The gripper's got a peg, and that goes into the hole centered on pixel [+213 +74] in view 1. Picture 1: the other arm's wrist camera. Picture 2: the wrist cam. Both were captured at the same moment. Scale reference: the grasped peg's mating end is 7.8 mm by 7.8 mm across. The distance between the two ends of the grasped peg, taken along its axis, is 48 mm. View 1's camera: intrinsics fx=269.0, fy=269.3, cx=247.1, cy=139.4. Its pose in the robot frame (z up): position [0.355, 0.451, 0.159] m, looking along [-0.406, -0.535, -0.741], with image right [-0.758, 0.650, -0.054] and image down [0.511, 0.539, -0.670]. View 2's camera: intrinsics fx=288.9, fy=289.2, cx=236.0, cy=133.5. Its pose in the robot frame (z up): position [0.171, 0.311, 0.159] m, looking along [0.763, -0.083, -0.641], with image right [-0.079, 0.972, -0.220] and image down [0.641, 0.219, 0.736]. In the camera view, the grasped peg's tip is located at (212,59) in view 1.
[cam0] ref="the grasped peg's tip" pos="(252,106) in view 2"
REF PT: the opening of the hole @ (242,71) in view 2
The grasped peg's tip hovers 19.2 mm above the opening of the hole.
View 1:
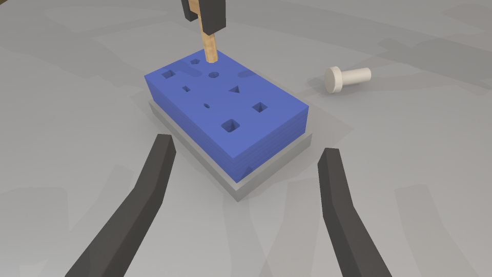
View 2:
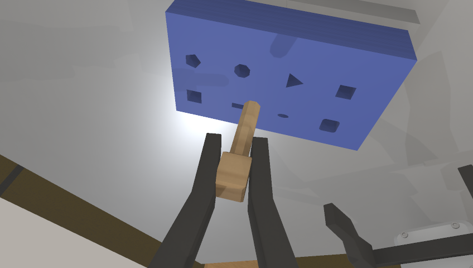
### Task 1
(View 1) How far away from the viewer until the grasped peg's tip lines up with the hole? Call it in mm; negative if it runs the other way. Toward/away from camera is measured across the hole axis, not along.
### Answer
+11
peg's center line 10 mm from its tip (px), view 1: (210,46)
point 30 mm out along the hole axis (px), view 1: (207,38)
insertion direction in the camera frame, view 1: [0.05, 0.67, 0.74]
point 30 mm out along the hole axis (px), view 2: (228,111)
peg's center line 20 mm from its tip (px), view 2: (243,137)
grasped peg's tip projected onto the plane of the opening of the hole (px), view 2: (258,82)
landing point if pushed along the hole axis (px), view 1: (216,82)

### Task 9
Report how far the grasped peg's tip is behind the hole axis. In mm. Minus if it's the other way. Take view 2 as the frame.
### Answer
+4
